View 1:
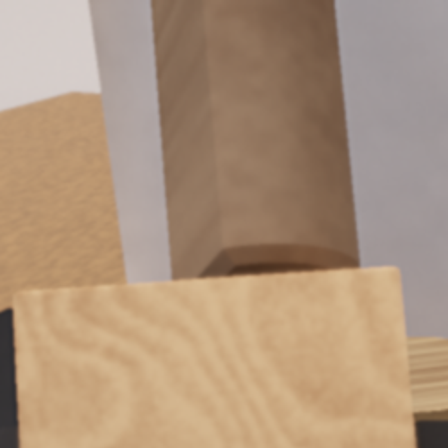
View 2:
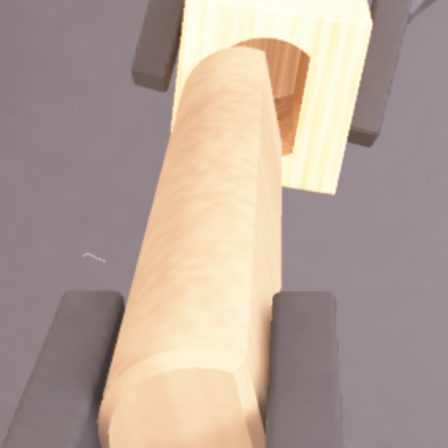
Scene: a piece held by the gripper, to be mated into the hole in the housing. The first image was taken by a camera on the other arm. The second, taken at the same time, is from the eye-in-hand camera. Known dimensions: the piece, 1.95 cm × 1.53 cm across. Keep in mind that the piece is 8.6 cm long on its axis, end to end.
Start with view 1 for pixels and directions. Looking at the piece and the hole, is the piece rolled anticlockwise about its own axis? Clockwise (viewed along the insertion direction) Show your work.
Across its tip, its midline runs from (187, 291) to (320, 295)
Matched to the hole, that would run from (185, 298) to (325, 287)
So it's rolled about 20° anticlockwise
Final answer: yes
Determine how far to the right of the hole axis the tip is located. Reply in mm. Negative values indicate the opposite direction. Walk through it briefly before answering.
Tip at (255, 293), hole at (215, 326)
Gap along the axis ≈ 2.9 mm
Pushed straight in, it lands at (258, 323)
Its miss has a component of 42.5 px to the right
Scale that way ≈ 10.99 px/mm
Offset = 42.5 / 10.99 = 3.9 mm
Final answer: 3.9
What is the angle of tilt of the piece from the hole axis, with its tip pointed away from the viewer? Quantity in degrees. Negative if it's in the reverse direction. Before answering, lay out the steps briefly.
Tip at (255, 293)
20 mm back along its center line: (238, 86)
If it were straight, that would be at (240, 85)
The difference has a component of 1.1 px away from the viewer
At about 5.09 px/mm, that's 1.1 / 5.09 = 0.2 mm
Its back end leans asin(0.2 / 20) = 1° that way, so its tip points toward the viewer
Final answer: -1
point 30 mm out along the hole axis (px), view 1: (194, 14)
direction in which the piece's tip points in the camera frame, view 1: [0.09, 0.99, -0.12]
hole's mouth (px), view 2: (264, 100)
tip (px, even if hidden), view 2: (240, 103)
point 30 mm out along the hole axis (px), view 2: (258, 174)
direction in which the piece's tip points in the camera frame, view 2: [0.04, -0.57, 0.82]
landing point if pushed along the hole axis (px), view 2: (241, 97)
